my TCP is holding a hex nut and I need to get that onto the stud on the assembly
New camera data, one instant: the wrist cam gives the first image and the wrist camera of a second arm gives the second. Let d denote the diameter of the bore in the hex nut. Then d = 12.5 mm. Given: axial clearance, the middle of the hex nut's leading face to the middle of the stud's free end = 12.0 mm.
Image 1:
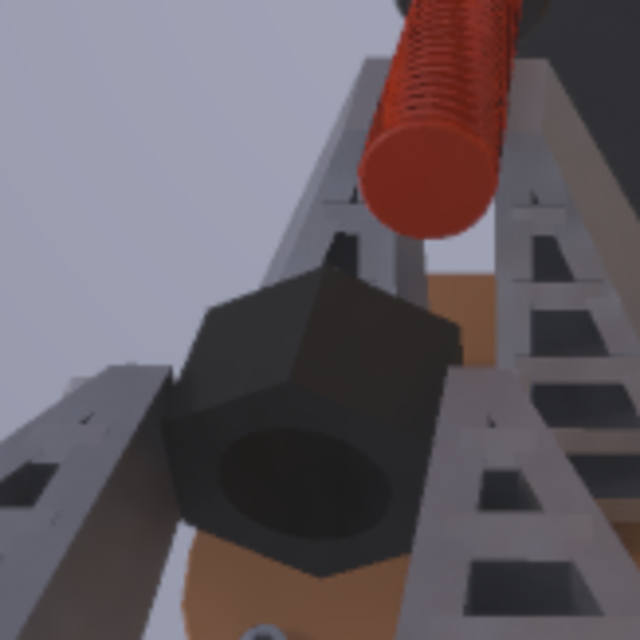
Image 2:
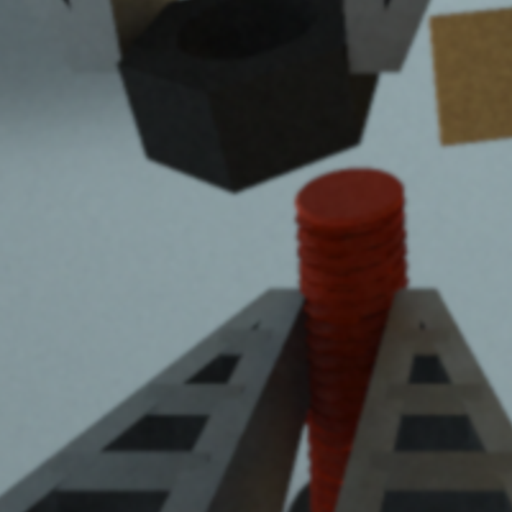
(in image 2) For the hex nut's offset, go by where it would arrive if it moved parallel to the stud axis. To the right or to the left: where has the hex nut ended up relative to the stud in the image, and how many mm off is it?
To the left, 7 mm

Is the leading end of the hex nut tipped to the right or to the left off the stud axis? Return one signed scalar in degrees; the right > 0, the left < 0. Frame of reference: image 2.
+7

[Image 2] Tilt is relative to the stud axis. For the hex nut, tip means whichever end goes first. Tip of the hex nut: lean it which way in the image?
Left

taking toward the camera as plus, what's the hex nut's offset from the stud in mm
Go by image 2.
+7 mm

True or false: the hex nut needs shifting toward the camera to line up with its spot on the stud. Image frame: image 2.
False

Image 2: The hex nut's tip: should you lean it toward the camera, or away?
toward

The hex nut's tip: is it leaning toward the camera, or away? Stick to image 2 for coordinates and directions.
away
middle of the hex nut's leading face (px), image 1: (341, 363)
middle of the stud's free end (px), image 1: (426, 183)
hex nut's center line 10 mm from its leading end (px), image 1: (305, 483)
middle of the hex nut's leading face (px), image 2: (270, 117)
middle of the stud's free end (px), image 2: (350, 191)
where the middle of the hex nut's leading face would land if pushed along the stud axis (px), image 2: (278, 233)
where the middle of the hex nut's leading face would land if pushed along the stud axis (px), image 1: (367, 266)
